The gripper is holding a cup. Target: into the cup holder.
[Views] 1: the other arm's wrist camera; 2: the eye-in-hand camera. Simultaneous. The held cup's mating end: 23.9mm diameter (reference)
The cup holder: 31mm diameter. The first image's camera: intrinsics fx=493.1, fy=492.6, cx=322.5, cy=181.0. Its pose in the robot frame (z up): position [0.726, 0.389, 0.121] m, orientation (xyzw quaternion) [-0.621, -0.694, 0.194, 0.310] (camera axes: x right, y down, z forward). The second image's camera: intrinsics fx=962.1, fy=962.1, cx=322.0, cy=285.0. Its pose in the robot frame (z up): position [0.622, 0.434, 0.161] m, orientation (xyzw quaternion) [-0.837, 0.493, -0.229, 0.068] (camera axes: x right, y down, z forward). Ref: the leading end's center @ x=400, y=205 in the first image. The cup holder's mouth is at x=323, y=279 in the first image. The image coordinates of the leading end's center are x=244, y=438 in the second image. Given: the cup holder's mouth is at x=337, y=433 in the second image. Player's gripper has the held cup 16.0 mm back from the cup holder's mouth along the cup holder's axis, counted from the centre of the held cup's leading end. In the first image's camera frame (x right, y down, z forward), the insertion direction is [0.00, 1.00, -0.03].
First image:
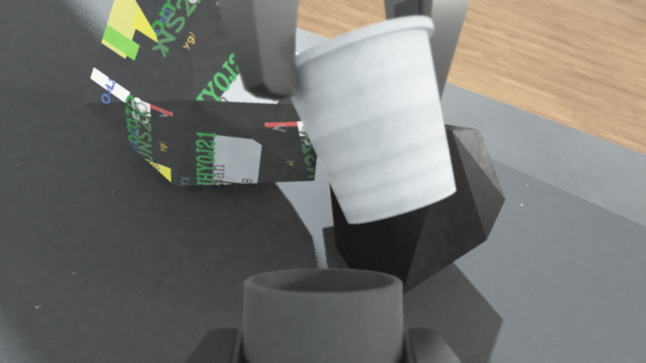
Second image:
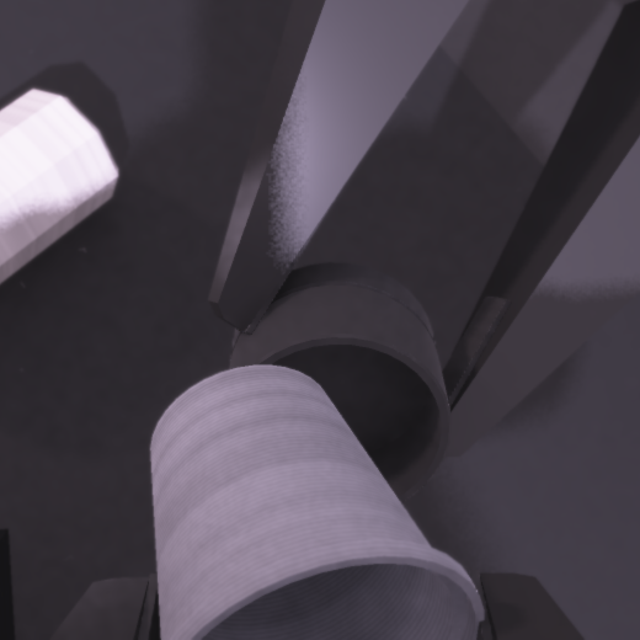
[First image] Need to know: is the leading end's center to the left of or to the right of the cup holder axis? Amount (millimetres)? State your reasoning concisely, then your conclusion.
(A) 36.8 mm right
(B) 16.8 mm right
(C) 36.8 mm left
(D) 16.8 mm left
Leading end at x=400, y=205, cup holder at x=323, y=279
Gap along the axis ≈ 16.0 mm
Pushed straight in, it lands at x=401, y=280
Its miss has a component of 78.4 px to the right
Scale that way ≈ 4.66 px/mm
Offset = 78.4 / 4.66 = 16.8 mm
=> B

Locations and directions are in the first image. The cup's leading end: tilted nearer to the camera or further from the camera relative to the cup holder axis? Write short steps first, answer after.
If it were straight, the cup would be seen about 89° from end-on
It's seen about 83° from end-on
Its back end leans 89 - 83 = 6° nearer to the camera, so its leading end points further from the camera
=> Further
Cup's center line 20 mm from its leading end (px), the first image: x=372, y=116
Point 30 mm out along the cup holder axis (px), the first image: x=323, y=141
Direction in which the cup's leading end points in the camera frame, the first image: [0.31, 0.95, 0.03]
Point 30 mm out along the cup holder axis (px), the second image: x=343, y=584
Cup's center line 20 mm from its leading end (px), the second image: x=286, y=560
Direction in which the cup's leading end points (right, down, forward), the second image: [-0.30, -0.56, 0.77]
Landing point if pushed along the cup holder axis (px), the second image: x=250, y=369

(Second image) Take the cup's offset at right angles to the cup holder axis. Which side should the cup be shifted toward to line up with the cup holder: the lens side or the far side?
the far side

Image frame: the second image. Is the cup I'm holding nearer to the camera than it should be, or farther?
It's nearer than it should be.
